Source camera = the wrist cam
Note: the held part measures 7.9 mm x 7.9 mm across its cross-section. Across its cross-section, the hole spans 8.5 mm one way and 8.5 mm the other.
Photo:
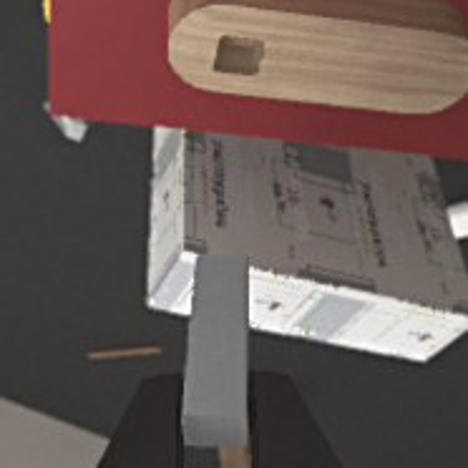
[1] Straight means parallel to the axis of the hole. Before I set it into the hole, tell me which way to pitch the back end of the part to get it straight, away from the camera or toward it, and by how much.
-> Away from the camera by 6°

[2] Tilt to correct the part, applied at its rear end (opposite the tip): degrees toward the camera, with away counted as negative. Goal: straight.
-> -6°

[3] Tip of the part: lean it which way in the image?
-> Left

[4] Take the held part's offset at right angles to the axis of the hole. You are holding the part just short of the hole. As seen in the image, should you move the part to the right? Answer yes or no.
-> Yes

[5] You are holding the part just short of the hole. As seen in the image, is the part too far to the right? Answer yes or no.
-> No

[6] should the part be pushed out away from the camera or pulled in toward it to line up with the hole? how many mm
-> pulled in toward the camera, 5 mm

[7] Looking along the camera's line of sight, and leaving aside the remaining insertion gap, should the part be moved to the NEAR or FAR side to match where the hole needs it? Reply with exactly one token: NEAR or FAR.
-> NEAR

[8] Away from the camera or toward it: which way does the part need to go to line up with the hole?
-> toward

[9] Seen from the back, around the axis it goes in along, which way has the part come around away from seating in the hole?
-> Counterclockwise

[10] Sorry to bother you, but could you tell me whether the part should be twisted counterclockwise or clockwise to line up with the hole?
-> Clockwise

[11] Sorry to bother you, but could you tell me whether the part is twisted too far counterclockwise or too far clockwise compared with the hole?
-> Counterclockwise
